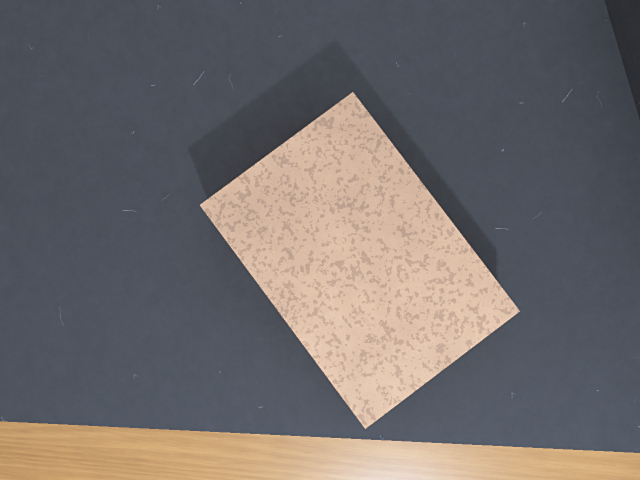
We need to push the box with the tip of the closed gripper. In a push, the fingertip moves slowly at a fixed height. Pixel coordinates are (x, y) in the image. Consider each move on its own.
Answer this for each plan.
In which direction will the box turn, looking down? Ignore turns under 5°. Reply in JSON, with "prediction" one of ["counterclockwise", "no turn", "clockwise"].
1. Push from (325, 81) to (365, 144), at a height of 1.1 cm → {"prediction": "clockwise"}
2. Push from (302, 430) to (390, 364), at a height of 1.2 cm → {"prediction": "counterclockwise"}
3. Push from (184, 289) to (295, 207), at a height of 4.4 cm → {"prediction": "clockwise"}
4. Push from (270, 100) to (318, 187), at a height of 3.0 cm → {"prediction": "no turn"}
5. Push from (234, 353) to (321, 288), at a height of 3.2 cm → {"prediction": "no turn"}
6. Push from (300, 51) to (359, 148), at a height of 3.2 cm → {"prediction": "clockwise"}
